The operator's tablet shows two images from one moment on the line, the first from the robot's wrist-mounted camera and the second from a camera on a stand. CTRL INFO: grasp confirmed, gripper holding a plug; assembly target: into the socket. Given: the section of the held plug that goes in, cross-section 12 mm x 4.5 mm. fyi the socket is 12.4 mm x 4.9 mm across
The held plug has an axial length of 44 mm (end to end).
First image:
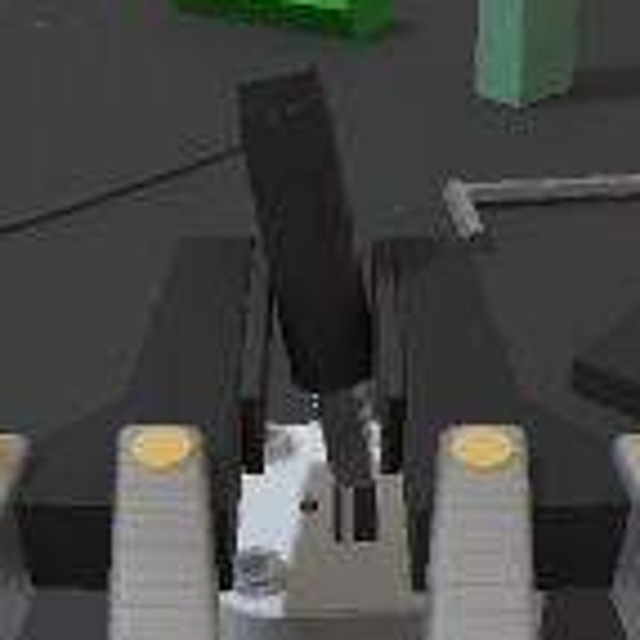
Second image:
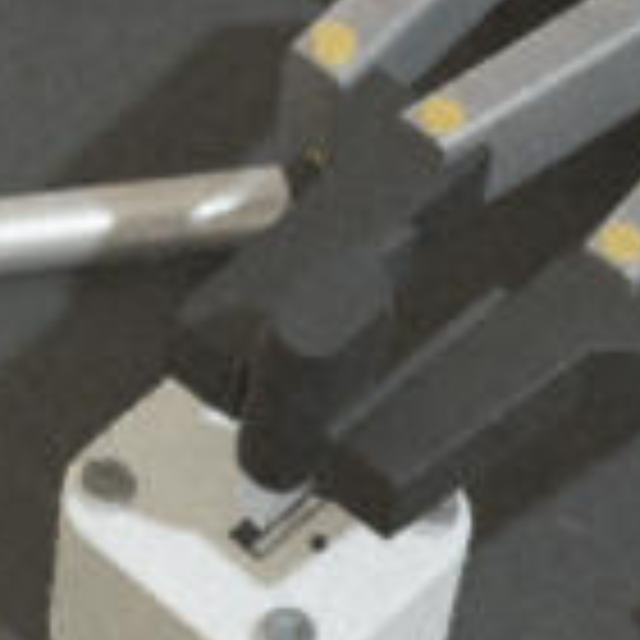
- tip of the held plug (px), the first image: (354,461)
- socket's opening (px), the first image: (355,505)
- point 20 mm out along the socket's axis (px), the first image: (351,357)
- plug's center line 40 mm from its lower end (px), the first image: (284,104)
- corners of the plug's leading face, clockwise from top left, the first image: (334,439), (373,433), (375,486), (333,492)
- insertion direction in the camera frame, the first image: [0.04, 0.86, 0.51]
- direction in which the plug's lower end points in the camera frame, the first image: [0.18, 0.92, 0.36]
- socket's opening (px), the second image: (281,514)
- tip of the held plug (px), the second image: (287,480)
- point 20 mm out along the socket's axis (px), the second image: (300,403)
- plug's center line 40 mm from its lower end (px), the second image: (327,319)
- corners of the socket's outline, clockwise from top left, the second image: (225,534), (303,467), (337,494), (259,562)
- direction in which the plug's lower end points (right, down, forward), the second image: [-0.05, 0.48, 0.88]
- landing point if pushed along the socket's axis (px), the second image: (281,514)
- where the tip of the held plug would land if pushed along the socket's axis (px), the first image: (355,505)

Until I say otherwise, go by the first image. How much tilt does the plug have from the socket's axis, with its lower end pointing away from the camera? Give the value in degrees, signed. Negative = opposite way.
-9

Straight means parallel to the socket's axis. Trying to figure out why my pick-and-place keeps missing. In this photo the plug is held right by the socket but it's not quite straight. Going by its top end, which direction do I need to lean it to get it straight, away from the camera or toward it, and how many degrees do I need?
Toward the camera, 9°

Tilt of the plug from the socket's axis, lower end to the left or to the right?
right

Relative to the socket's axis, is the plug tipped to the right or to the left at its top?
left

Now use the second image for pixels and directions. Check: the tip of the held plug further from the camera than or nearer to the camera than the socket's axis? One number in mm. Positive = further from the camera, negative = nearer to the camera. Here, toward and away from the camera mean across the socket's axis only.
0.0
